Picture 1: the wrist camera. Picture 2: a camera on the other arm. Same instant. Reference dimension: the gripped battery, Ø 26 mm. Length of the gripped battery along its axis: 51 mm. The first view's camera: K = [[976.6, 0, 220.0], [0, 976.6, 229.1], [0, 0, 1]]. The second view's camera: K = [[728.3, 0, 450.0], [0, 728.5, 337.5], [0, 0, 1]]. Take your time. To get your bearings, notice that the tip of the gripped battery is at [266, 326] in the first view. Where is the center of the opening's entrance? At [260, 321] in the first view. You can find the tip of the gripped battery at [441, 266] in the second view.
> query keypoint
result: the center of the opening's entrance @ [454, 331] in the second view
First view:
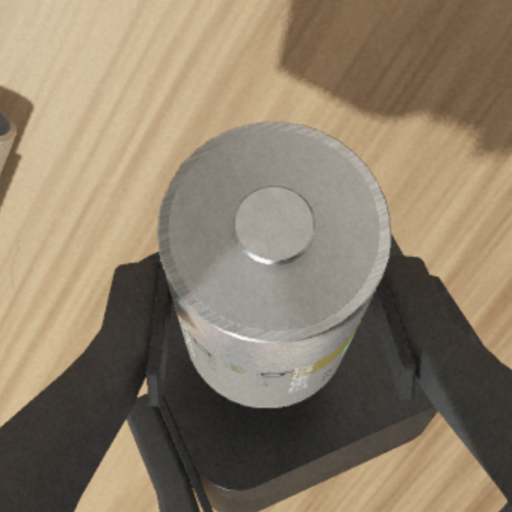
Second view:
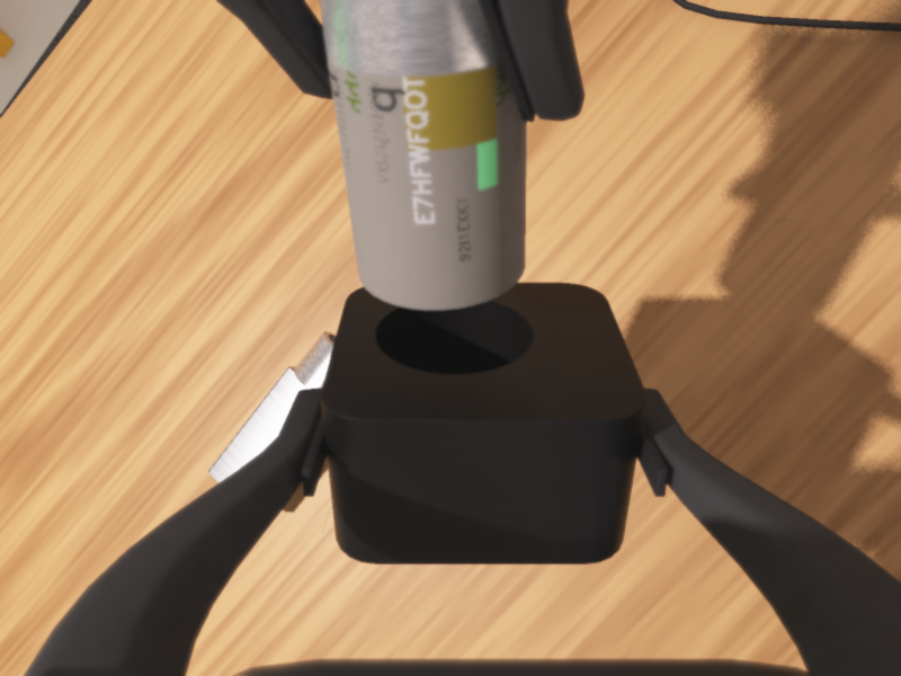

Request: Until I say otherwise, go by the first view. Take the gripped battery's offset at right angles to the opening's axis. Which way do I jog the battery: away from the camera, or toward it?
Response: away
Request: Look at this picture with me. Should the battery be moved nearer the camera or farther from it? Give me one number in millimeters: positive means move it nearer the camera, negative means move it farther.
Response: -6 mm
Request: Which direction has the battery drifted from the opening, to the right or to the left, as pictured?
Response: It has drifted to the right.
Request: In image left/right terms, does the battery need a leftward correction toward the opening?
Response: Yes
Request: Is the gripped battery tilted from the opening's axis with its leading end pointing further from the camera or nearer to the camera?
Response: Further
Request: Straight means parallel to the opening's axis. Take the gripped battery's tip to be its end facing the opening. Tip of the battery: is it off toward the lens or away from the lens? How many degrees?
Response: Away from the lens, 6.3°
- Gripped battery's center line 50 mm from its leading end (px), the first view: [273, 227]
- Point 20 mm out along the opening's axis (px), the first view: [262, 278]
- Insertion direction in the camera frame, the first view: [0.02, 0.42, 0.91]
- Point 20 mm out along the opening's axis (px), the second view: [454, 222]
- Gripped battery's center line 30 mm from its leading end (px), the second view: [428, 68]
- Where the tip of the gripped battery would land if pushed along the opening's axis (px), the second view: [442, 349]
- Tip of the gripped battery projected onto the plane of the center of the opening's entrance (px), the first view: [264, 354]
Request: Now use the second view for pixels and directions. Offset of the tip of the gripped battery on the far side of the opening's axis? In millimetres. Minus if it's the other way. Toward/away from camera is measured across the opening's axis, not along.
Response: -6
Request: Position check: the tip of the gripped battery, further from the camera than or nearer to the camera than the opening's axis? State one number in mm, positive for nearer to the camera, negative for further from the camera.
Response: +6
